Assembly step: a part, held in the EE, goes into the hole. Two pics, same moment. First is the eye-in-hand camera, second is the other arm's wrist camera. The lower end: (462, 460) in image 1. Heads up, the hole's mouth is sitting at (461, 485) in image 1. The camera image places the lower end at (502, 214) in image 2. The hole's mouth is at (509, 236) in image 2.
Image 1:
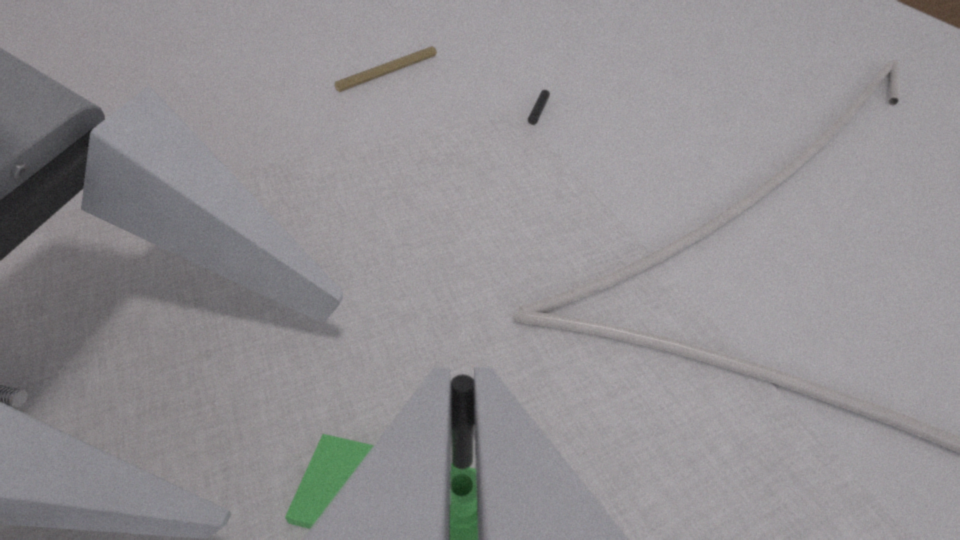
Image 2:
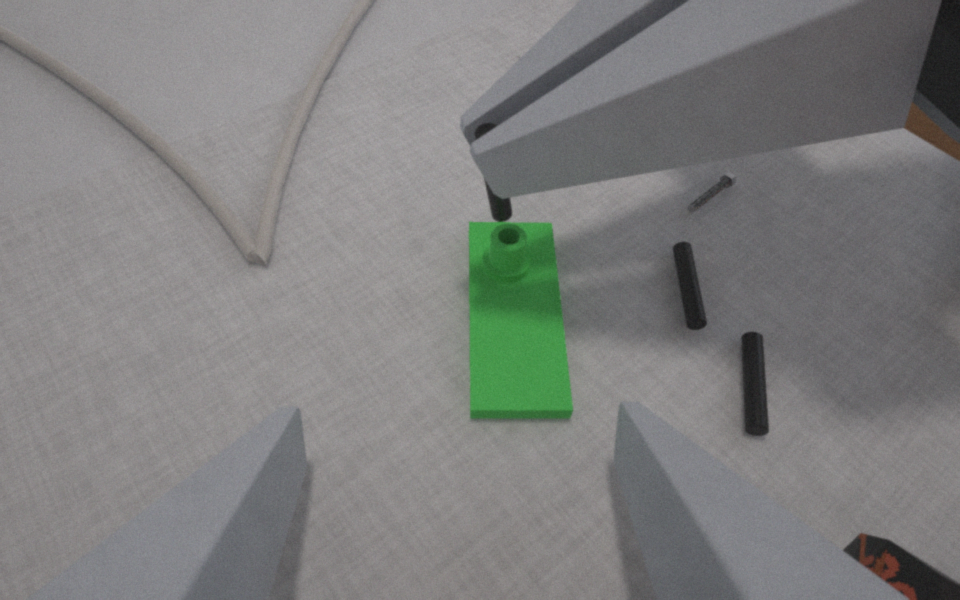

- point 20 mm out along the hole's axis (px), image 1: (461, 452)
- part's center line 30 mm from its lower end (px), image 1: (462, 383)
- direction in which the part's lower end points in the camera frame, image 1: [-0.02, 0.81, 0.58]
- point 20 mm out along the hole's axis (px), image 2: (514, 186)
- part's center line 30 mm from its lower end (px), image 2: (486, 132)
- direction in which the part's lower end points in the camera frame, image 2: [0.15, 0.54, 0.83]
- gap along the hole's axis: 9.7 mm
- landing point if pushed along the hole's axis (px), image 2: (500, 237)
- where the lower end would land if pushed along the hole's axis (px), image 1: (462, 475)

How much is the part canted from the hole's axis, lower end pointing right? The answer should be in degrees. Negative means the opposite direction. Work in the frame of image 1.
-1

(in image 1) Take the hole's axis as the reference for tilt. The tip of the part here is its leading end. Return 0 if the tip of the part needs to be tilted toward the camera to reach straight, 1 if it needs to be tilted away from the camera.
1

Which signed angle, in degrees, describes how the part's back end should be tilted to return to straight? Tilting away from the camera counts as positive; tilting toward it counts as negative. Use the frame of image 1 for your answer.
-11°

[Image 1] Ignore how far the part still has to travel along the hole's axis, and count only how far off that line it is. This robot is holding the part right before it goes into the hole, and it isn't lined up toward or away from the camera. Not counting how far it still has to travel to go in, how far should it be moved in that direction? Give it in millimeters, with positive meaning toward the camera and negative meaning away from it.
+2.7 mm

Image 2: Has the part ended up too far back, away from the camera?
No
